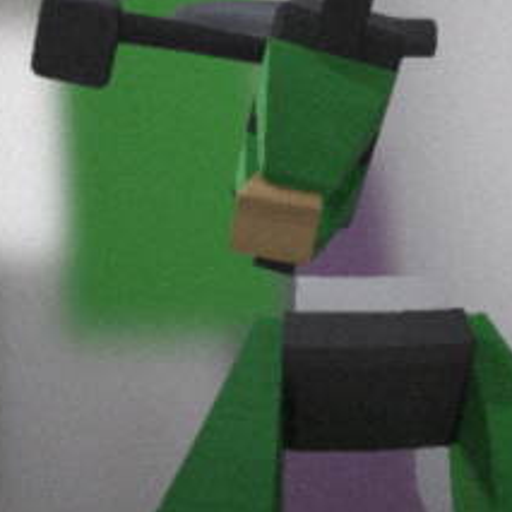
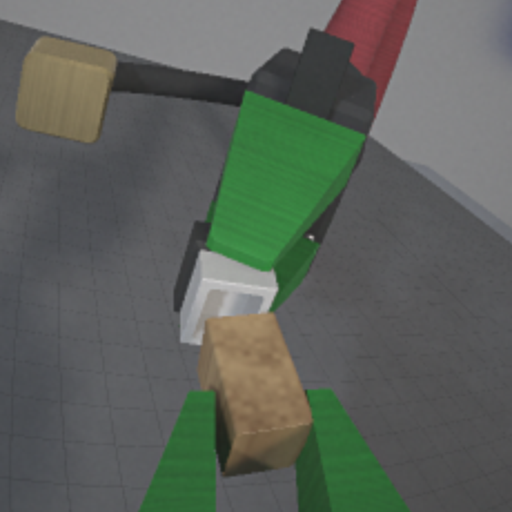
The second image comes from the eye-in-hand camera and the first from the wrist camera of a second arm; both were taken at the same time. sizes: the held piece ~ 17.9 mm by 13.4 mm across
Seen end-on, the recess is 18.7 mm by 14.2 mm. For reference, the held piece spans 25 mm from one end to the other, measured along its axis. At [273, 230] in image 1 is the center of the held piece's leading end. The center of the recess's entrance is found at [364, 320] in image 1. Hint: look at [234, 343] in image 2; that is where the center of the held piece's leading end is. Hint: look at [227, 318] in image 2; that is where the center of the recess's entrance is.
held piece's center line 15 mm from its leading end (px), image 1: [281, 212]
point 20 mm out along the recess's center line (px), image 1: [357, 266]
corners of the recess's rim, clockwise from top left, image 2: [209, 288], [265, 296], [243, 345], [191, 338]
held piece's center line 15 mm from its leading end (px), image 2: [253, 407]
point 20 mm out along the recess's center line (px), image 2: [234, 379]
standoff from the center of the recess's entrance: 25 mm
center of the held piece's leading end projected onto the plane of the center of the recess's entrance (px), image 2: [224, 263]
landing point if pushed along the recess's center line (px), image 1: [263, 293]

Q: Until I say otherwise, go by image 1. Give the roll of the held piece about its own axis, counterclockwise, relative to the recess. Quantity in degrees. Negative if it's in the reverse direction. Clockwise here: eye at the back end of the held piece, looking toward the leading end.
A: 9

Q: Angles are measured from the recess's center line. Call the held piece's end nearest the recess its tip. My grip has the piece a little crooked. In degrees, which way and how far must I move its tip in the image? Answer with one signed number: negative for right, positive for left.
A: -3°

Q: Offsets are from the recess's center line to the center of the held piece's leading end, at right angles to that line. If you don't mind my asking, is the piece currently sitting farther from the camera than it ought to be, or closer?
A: closer

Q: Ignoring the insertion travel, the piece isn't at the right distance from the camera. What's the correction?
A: Move it farther from the camera.

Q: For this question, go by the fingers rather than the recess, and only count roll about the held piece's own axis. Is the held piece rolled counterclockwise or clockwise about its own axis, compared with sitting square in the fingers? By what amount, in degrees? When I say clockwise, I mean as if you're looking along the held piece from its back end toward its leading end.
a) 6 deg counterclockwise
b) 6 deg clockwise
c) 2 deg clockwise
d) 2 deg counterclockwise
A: b

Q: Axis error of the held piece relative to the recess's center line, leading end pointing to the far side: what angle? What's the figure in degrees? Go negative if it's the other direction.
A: -9

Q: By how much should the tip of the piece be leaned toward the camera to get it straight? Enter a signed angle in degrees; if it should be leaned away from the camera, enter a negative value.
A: -9°
